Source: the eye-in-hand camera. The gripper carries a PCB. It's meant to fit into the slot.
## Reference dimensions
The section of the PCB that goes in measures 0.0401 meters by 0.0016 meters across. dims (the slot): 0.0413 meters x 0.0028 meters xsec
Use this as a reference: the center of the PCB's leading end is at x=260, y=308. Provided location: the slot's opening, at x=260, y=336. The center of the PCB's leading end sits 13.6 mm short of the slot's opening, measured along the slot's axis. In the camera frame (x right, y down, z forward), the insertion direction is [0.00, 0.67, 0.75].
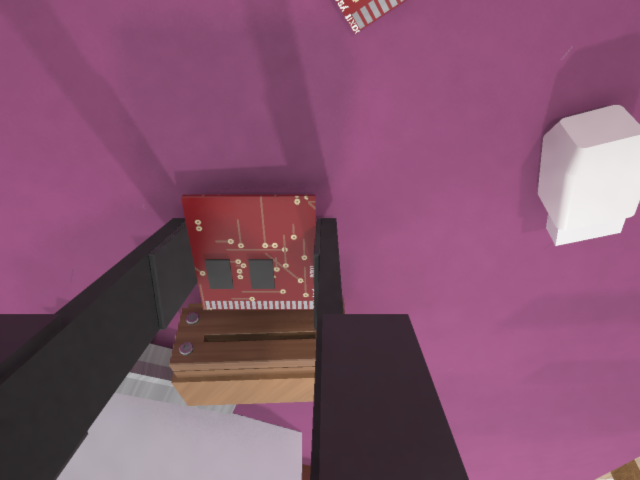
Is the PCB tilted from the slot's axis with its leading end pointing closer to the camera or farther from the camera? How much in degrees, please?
17° closer
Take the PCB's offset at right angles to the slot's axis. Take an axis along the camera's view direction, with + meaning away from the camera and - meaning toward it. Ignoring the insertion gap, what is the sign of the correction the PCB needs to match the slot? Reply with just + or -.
-
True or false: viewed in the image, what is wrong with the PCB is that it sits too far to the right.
True
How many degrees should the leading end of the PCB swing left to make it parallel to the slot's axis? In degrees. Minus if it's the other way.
-6
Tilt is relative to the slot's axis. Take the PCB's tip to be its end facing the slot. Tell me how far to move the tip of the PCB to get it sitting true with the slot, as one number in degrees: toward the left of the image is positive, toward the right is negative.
-6°
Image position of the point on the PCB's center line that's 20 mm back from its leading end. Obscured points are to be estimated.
x=255, y=261
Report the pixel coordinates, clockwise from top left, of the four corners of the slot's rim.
x=204, y=334, x=315, y=331, x=315, y=338, x=203, y=341
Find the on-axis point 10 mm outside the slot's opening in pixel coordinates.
x=256, y=323
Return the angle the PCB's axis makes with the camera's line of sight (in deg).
50
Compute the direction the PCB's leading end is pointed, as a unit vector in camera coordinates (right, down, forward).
[0.00, 0.87, 0.50]
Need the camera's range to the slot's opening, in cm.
15.9 cm
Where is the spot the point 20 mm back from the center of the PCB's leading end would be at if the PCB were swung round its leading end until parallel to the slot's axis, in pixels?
x=252, y=275
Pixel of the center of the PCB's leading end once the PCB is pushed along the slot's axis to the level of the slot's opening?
x=265, y=327
